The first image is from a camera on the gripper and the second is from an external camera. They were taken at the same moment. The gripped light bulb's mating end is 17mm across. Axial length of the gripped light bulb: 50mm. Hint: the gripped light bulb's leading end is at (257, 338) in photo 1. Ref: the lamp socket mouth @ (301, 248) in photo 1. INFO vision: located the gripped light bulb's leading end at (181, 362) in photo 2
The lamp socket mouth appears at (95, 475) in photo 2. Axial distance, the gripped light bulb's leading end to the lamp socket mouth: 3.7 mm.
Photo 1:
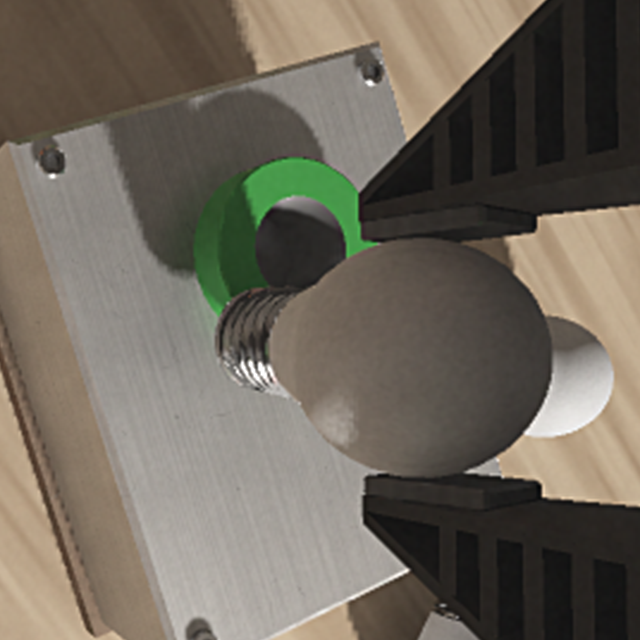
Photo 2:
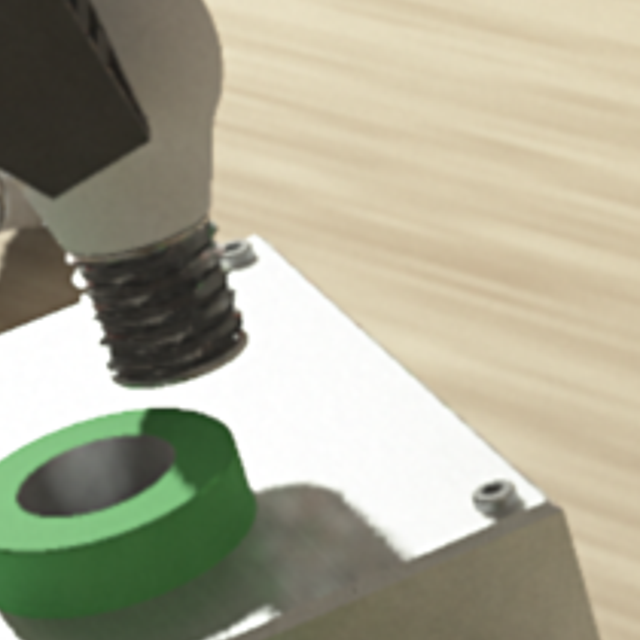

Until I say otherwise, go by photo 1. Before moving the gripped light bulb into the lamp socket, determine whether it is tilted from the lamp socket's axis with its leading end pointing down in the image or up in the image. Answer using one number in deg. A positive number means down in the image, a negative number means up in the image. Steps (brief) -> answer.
Leading end at (257, 338)
50 mm back along its center line: (509, 369)
If it were straight, that would be at (508, 325)
The difference has a component of 44.3 px down in the image
At about 9.28 px/mm, that's 44.3 / 9.28 = 4.8 mm
Its back end leans asin(4.8 / 50) = 6° that way, so its leading end points up in the image
=> -6

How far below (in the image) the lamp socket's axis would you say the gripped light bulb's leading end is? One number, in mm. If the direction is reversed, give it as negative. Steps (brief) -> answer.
Leading end at (257, 338), lamp socket at (301, 248)
Gap along the axis ≈ 3.7 mm
Pushed straight in, it lands at (245, 338)
Its miss has a component of 81.4 px down in the image
Scale that way ≈ 5.94 px/mm
Offset = 81.4 / 5.94 = 13.7 mm
=> 13.7

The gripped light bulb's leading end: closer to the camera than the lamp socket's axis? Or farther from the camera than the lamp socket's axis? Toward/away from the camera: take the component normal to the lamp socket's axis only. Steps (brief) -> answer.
Photo 1: leading end at (257, 338), lamp socket at (301, 248)
Photo 2: leading end at (181, 362), lamp socket at (95, 475)
Let g be the gap along the axis, d the offset away from photo 1's camera, and s the offset downward in photo 1
s ≈ 13.7 mm
In photo 1 it looks -9.3 mm out along the axis: 0.57 g + 0.82 d - 0.06 s = -9.3
In photo 2 it looks 9.1 mm out along the axis: 0.9 g + 0.43 s = 9.1
Solving: g = 3.6 mm, d = -12.8 mm
=> Closer

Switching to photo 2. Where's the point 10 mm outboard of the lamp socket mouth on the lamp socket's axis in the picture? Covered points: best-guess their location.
(68, 397)

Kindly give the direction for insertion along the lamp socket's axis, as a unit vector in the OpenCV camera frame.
[0.20, 0.86, 0.47]

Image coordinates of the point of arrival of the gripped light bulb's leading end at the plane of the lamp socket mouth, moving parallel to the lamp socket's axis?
(190, 390)
